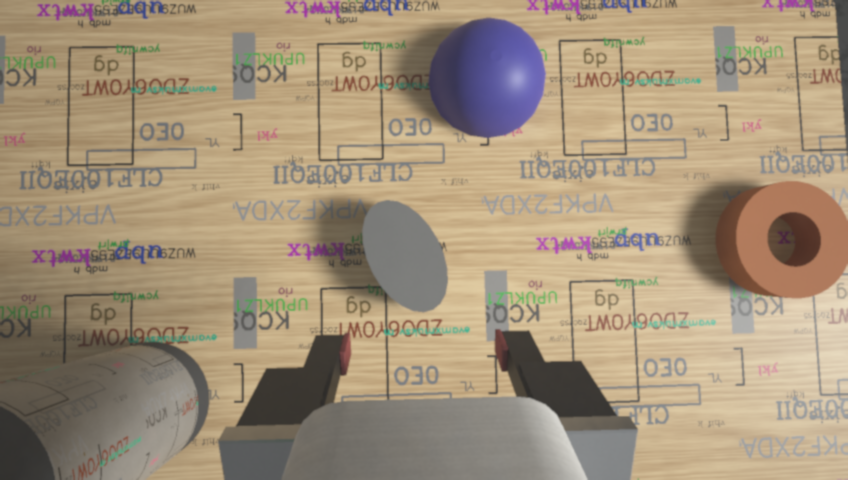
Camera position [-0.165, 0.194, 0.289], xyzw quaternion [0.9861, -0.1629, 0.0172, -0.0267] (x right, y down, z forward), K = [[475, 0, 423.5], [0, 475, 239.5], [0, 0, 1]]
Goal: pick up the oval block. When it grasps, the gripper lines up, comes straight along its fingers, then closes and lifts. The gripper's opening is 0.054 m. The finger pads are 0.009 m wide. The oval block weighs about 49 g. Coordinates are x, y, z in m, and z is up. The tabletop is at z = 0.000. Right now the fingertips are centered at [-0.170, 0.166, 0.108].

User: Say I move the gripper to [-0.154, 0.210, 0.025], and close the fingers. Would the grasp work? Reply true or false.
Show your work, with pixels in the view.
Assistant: Open fingertips: [372, 236] and [469, 234]
Their height above the table: 0.025 m
Way in: a finger hits the oval block at [369, 244].
Answer: false

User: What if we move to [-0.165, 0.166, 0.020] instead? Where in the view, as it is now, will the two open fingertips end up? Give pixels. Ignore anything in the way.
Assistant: [379, 315] and [475, 313]

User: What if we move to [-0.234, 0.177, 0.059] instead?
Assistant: [228, 349] and [342, 347]
